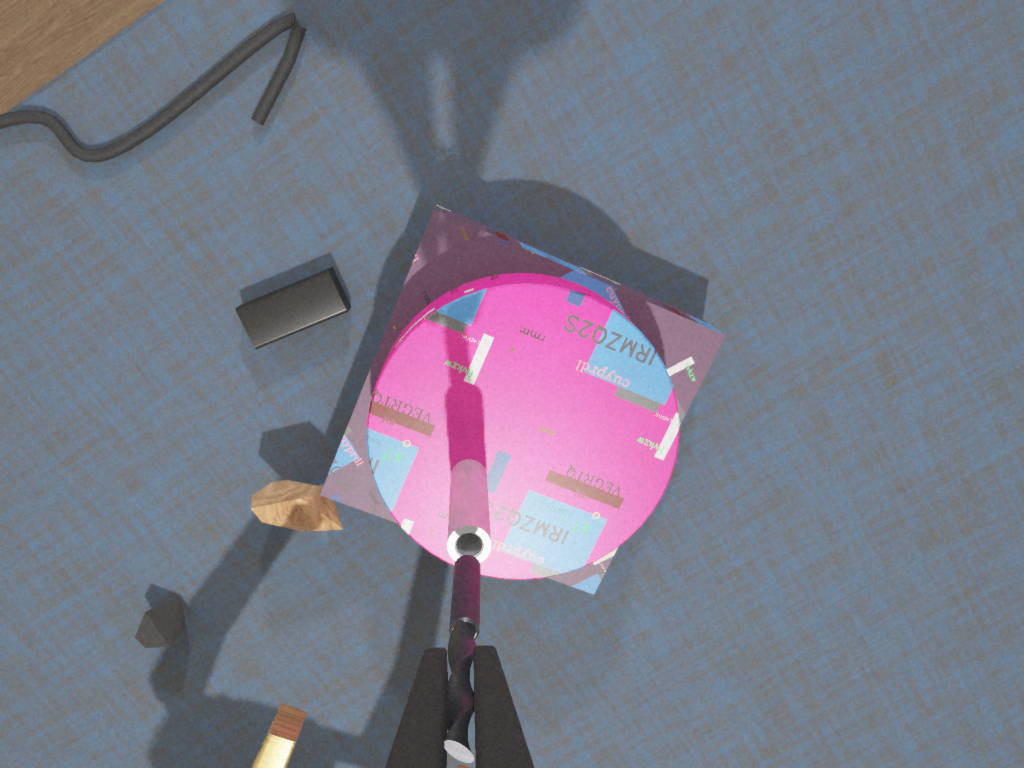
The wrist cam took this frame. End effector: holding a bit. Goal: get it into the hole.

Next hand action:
It's lined up and straight, so push it straight in.

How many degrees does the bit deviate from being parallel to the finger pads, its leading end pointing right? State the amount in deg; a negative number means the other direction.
2
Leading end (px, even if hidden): x=467, y=565
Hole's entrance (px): x=469, y=545
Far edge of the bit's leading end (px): x=467, y=574
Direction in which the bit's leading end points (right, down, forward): [-0.03, -0.28, 0.96]
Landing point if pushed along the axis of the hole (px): x=467, y=546
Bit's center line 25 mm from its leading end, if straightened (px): x=467, y=620
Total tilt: 1 degree
